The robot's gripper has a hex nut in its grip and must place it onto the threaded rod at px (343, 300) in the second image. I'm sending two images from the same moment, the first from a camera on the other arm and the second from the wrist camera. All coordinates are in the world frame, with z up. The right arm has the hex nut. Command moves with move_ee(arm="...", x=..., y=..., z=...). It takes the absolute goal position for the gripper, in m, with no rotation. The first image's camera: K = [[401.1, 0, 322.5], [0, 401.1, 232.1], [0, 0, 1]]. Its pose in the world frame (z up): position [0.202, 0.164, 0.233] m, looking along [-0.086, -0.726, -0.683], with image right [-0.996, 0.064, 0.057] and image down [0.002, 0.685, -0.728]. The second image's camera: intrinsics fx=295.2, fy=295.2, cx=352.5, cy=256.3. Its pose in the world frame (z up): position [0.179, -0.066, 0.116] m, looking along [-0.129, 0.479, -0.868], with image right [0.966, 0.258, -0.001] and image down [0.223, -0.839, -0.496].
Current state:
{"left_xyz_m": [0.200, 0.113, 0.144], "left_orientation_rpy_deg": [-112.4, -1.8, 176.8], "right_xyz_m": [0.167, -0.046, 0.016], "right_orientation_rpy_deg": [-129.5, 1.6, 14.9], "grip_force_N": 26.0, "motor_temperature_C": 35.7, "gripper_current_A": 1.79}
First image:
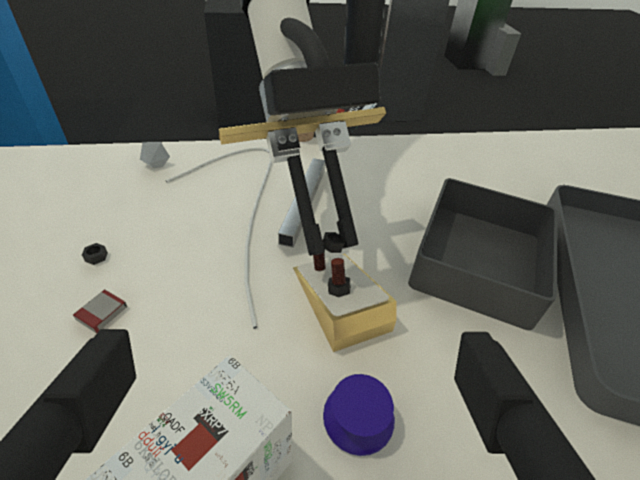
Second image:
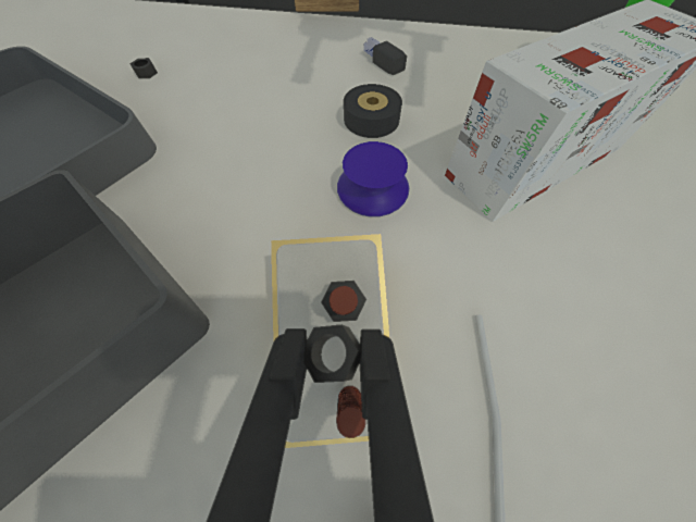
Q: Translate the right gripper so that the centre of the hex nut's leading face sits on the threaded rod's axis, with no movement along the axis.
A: move_ee(arm="right", x=0.165, y=-0.030, z=0.022)

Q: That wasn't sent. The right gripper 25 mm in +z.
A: move_ee(arm="right", x=0.167, y=-0.046, z=0.041)
